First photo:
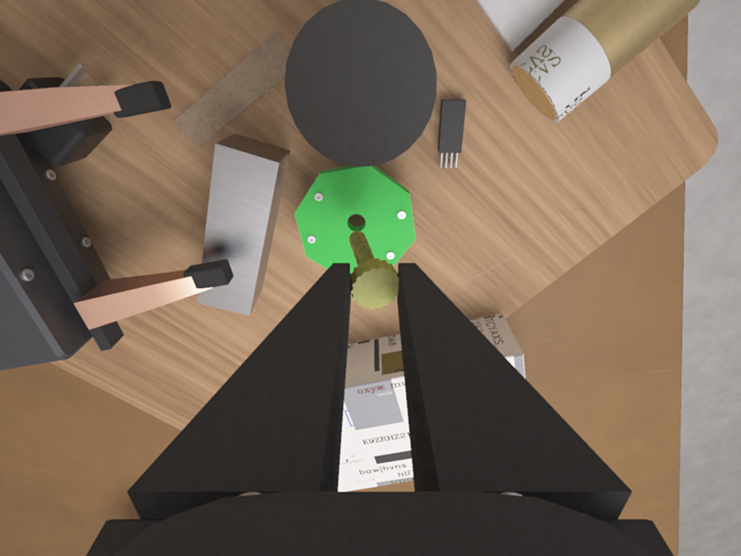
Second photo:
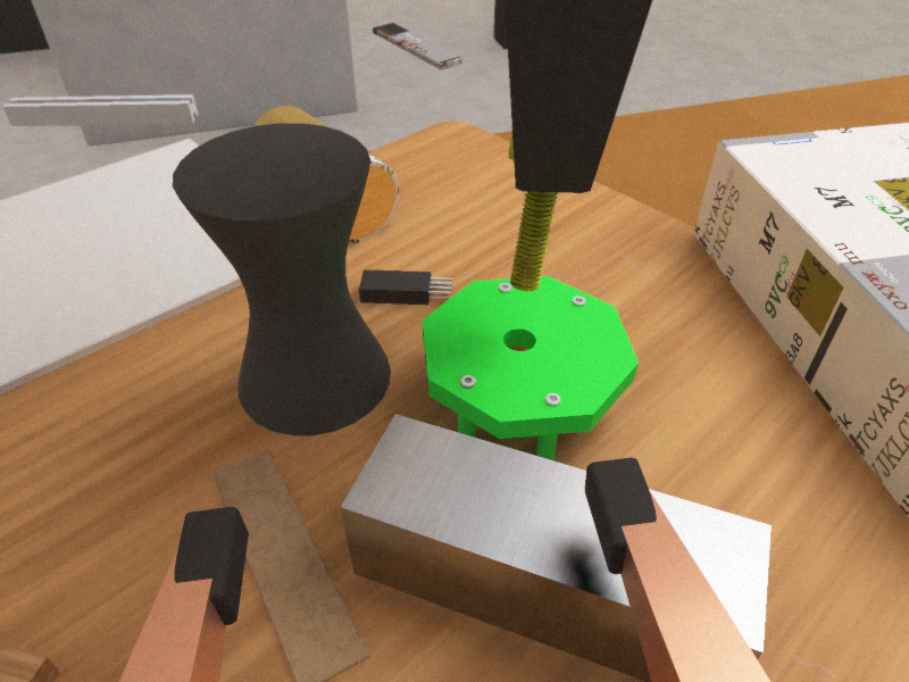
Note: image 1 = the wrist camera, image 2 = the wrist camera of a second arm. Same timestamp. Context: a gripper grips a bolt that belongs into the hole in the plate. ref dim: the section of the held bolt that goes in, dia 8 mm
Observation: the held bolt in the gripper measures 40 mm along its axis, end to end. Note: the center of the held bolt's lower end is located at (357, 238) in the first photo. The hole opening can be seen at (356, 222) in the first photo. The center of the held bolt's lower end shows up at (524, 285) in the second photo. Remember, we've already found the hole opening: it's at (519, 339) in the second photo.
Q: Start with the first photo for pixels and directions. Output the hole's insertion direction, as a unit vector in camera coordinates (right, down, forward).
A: [0.00, -0.48, 0.88]
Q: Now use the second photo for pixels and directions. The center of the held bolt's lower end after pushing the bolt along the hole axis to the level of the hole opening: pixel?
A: (519, 337)
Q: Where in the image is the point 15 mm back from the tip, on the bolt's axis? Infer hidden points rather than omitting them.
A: (534, 232)
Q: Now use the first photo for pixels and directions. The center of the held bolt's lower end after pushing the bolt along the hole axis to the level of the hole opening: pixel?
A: (358, 223)
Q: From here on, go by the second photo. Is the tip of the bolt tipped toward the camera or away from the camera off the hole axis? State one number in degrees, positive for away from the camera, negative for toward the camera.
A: -13
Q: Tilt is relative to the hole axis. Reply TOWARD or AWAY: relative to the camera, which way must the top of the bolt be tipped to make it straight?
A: TOWARD
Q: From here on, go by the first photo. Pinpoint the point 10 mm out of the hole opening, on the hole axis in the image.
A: (355, 230)
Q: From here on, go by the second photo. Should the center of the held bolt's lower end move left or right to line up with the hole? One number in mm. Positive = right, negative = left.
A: -0.1
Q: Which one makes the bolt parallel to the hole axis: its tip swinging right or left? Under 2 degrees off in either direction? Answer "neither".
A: right
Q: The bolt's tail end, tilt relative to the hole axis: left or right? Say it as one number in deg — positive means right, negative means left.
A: 5
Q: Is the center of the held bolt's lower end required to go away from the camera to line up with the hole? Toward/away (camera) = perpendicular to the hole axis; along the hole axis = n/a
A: no
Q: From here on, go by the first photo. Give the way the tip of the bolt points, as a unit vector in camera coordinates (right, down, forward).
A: [-0.21, -0.56, 0.80]
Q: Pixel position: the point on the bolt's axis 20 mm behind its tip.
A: (365, 261)
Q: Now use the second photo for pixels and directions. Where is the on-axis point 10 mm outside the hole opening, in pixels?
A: (521, 312)
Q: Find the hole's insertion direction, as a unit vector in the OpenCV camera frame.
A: [0.00, 0.73, 0.68]
